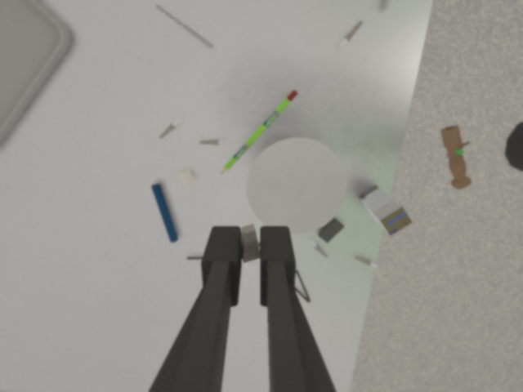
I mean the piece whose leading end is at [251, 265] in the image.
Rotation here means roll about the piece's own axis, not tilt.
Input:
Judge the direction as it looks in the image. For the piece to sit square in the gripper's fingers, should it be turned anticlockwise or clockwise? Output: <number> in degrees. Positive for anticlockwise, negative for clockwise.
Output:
-17.5
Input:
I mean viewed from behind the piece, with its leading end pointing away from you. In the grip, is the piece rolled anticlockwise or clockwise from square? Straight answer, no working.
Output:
anticlockwise
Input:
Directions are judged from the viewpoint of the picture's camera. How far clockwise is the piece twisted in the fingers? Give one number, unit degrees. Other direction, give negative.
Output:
-17.5
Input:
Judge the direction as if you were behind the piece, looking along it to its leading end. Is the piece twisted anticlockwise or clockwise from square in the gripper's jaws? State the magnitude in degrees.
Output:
17.5 degrees anticlockwise
